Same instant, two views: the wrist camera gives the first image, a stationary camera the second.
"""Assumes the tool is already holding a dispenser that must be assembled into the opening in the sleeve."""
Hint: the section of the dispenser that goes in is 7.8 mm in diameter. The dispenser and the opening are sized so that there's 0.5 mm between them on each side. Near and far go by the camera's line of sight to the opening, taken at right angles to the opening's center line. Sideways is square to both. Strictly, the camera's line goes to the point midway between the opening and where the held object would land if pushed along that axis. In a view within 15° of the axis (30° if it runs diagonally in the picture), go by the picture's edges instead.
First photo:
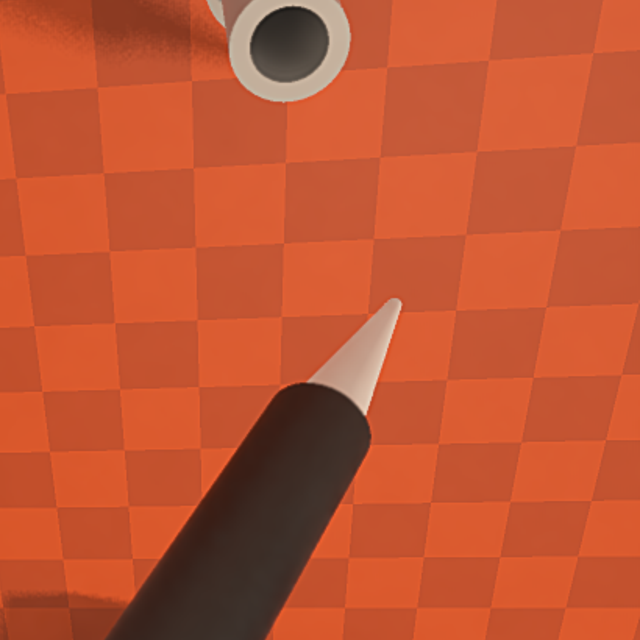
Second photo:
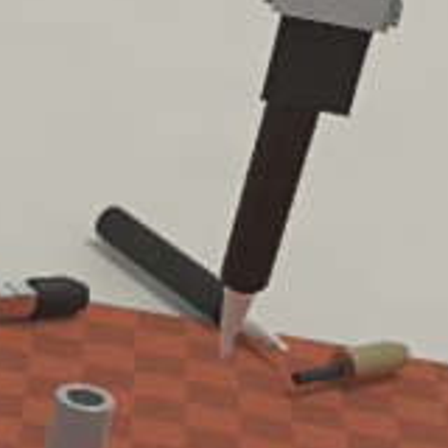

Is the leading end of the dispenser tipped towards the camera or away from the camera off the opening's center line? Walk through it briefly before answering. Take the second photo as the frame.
If it were straight, the dispenser would be seen about 67° from end-on
It's seen about 42° from end-on
Its tail end leans 67 - 42 = 25° towards the camera, so its leading end points away from the camera
=> away
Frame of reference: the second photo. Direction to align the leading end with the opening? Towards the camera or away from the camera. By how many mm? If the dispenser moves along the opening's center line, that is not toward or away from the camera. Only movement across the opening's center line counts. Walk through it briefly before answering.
The second photo: leading end at (221, 358), opening at (85, 397)
The first photo: leading end at (394, 303), opening at (289, 45)
Let g be the gap along the axis, d the offset away from the second photo's camera, and s the offset to the right in the second photo
s ≈ 27.3 mm
In the second photo it looks 14.5 mm out along the axis: 0.91 g + 0.42 d - 0.01 s = 14.5
In the first photo it looks 3.6 mm across the axis (right is positive): 0.93 d - 0.36 s = 3.6
Solving: g = 9.6 mm, d = 14.4 mm
=> towards, 14.4 mm
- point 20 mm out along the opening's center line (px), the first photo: (308, 113)
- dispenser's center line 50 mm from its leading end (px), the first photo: (228, 571)
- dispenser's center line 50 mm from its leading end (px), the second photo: (266, 199)
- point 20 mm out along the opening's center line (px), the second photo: (103, 315)
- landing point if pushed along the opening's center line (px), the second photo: (211, 397)
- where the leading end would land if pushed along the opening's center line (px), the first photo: (381, 262)
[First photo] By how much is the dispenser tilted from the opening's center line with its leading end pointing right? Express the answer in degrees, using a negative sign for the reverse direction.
23
